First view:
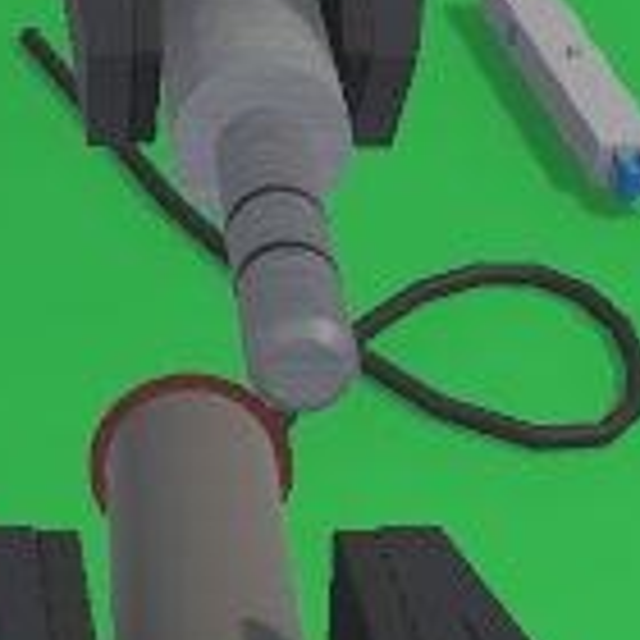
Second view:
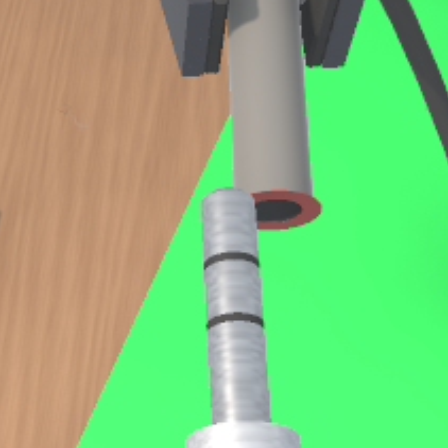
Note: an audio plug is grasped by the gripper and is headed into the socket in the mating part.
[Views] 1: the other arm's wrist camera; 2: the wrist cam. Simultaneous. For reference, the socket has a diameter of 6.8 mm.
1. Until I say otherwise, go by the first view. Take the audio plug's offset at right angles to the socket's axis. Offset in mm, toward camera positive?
5 mm

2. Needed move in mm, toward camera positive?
-5 mm

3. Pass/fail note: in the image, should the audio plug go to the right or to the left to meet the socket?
To the left

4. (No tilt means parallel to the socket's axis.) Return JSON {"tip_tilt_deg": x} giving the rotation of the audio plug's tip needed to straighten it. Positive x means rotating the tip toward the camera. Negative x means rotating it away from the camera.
{"tip_tilt_deg": 5}

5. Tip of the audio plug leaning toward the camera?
No

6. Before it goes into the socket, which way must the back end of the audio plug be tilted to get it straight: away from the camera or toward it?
The back end must be tilted 5° away from the camera.
